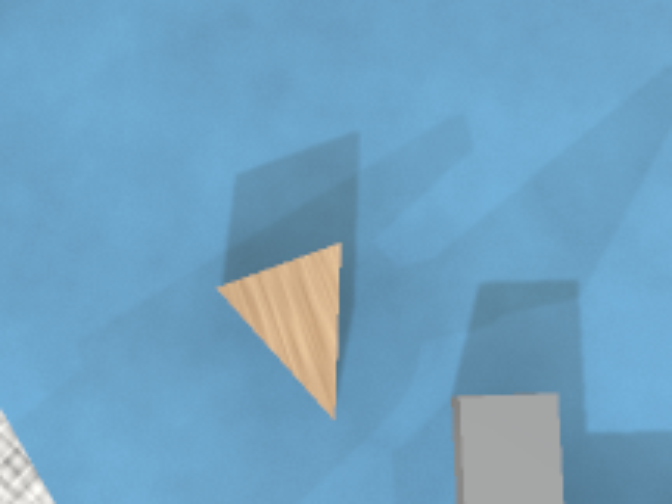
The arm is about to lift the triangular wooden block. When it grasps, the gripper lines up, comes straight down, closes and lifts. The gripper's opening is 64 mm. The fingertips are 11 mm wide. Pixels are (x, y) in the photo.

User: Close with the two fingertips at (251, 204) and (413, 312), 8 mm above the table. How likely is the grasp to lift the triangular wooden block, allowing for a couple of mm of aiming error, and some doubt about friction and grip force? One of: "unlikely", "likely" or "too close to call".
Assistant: too close to call
